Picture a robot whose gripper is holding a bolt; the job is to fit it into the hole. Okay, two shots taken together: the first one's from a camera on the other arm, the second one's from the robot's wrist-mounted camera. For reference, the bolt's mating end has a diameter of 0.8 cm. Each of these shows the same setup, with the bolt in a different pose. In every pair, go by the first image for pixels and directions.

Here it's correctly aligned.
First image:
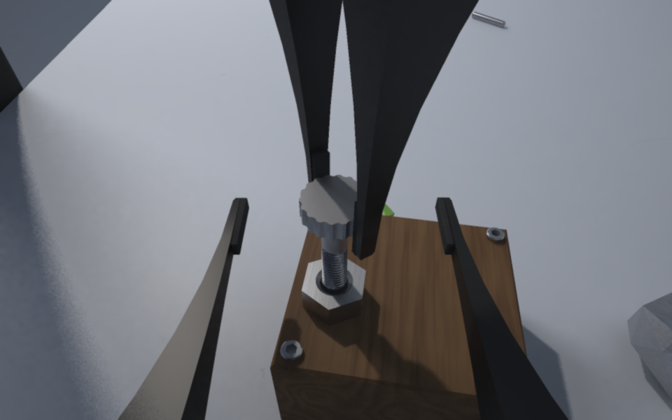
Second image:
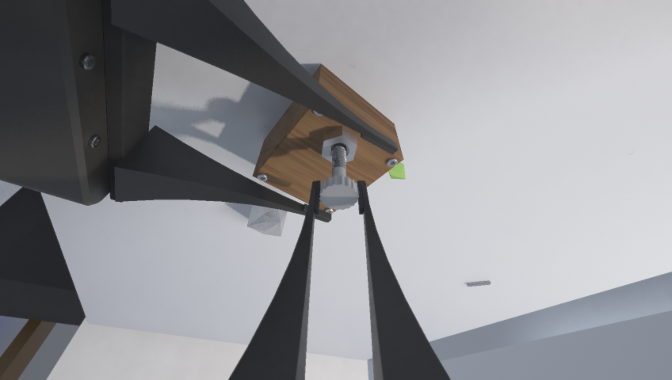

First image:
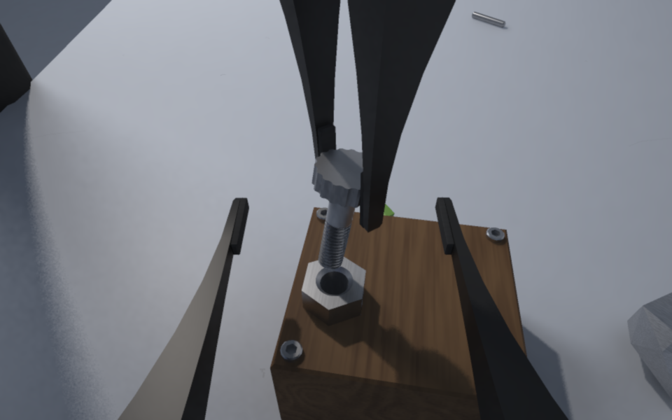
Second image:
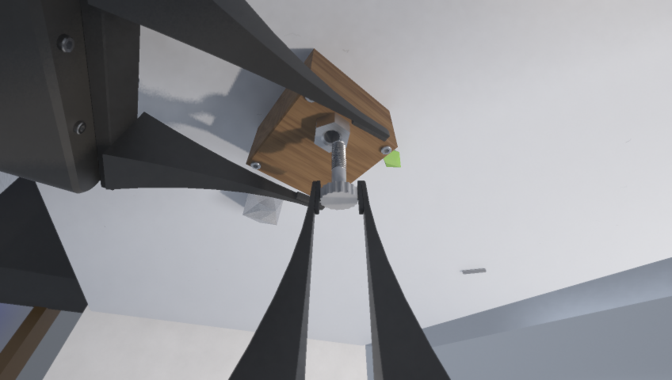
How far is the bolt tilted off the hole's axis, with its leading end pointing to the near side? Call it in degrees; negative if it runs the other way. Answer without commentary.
5
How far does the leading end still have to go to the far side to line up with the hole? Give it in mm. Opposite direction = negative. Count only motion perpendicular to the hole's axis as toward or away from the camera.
-3.7
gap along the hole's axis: 5.2 mm

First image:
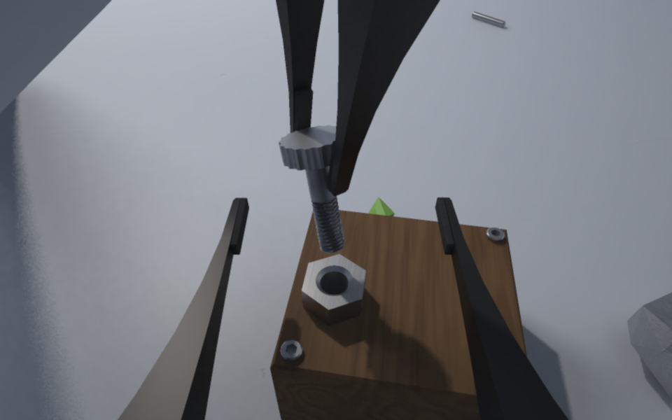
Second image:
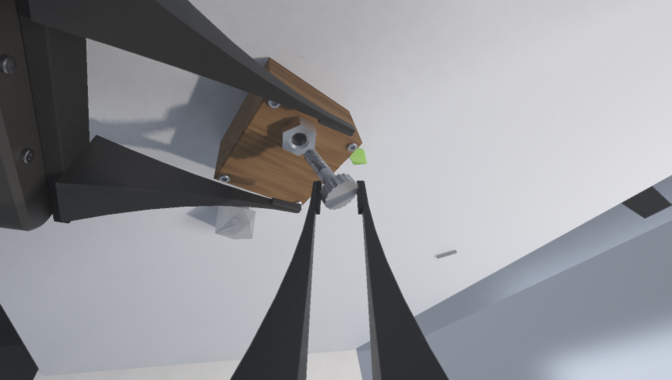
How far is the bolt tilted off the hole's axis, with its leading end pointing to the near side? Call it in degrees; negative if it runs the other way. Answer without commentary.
17
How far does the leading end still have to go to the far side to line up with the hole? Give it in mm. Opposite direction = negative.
-5.3
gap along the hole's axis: 10.4 mm

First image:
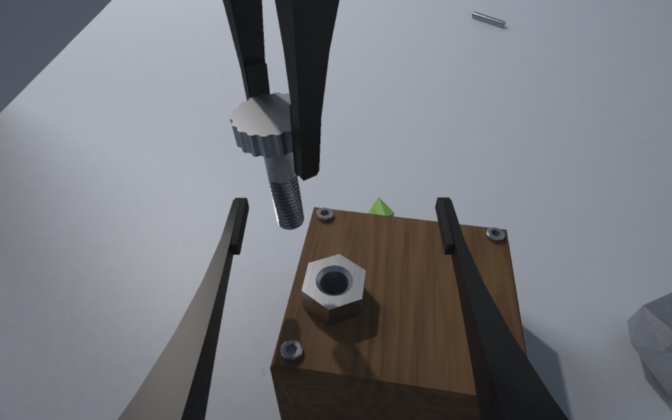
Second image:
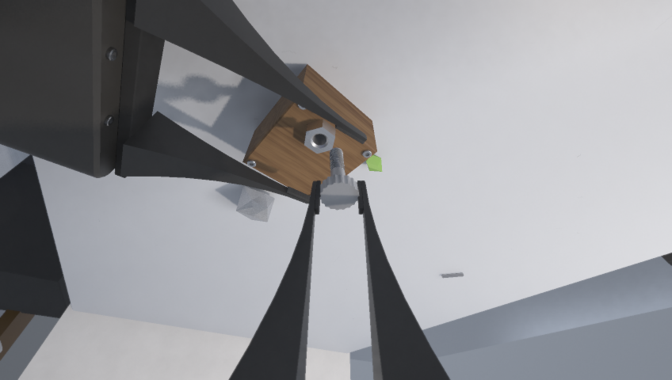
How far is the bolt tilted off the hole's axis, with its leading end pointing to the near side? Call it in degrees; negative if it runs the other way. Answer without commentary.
1
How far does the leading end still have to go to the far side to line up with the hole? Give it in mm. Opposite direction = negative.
-5.8
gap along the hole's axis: 22.5 mm
